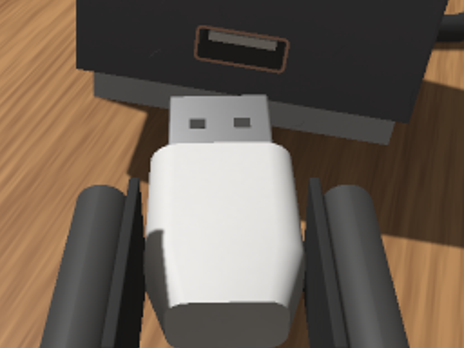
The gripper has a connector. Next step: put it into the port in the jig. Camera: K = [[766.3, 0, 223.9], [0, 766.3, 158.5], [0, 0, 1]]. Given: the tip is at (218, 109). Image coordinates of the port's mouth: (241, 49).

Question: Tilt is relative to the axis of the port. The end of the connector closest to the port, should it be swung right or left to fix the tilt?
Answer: It should be swung right.
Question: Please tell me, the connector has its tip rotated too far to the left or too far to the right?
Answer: Too far to the left.
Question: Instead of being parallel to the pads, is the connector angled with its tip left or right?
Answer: left
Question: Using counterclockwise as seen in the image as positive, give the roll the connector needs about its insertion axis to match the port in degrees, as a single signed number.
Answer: -6
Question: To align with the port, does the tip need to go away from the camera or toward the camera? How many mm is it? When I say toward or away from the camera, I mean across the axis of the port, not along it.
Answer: toward, 0.3 mm
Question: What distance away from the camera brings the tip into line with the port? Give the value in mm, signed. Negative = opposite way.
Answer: -0.3
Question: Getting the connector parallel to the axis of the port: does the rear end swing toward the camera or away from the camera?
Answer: toward
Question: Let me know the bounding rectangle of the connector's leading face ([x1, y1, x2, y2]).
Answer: [169, 94, 267, 124]
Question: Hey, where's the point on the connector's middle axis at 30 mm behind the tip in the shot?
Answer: (225, 298)
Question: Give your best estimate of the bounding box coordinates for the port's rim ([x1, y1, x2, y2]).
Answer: [196, 27, 286, 70]
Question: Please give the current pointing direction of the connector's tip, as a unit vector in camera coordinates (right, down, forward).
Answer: [-0.03, -0.65, 0.76]
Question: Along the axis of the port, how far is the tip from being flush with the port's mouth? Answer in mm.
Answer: 15.3 mm
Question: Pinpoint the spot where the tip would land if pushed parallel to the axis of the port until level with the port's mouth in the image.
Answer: (232, 49)
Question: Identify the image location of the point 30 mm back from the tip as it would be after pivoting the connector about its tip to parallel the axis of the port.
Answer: (178, 285)
